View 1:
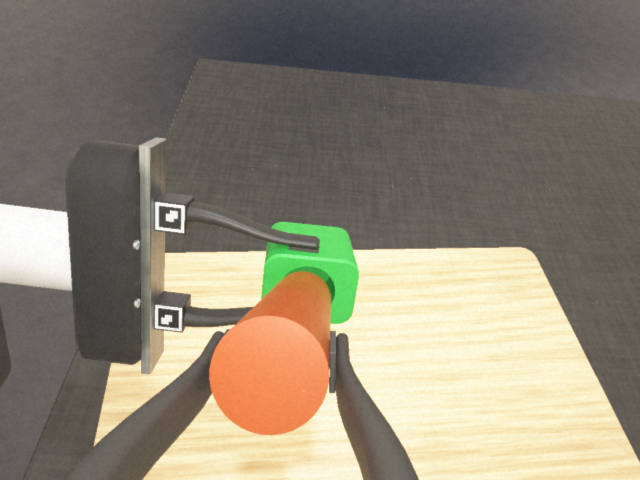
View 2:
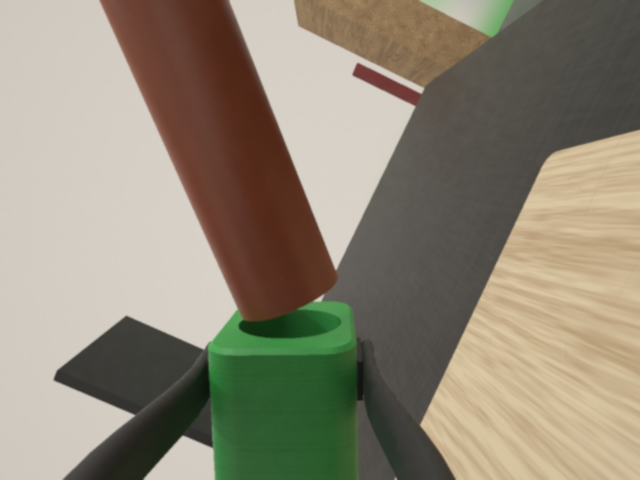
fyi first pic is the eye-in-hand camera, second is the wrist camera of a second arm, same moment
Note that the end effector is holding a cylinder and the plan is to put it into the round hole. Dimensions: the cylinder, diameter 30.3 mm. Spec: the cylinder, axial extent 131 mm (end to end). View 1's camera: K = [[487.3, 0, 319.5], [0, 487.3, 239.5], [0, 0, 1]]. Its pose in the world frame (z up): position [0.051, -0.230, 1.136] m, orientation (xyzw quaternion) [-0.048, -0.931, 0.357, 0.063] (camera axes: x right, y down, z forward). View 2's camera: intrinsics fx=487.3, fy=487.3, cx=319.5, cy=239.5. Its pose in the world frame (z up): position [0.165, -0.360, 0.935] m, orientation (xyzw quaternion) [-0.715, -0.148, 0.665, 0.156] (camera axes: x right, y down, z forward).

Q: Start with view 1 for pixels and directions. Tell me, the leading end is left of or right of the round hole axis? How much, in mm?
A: 3 mm left
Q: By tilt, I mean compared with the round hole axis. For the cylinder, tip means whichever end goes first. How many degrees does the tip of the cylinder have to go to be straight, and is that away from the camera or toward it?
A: 20°, toward the camera
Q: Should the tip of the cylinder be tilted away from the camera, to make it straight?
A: No
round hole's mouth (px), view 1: (306, 292)
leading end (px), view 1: (302, 300)
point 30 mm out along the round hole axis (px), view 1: (308, 321)
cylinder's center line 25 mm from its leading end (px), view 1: (298, 308)
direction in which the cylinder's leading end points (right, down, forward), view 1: [0.03, -0.02, 1.00]
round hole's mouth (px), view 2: (290, 322)
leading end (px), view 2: (289, 294)
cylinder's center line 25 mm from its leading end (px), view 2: (256, 215)
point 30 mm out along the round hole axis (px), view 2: (287, 222)
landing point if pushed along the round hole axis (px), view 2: (290, 325)
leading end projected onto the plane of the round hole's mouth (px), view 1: (301, 292)
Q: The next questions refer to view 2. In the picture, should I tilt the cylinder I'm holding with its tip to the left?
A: Yes
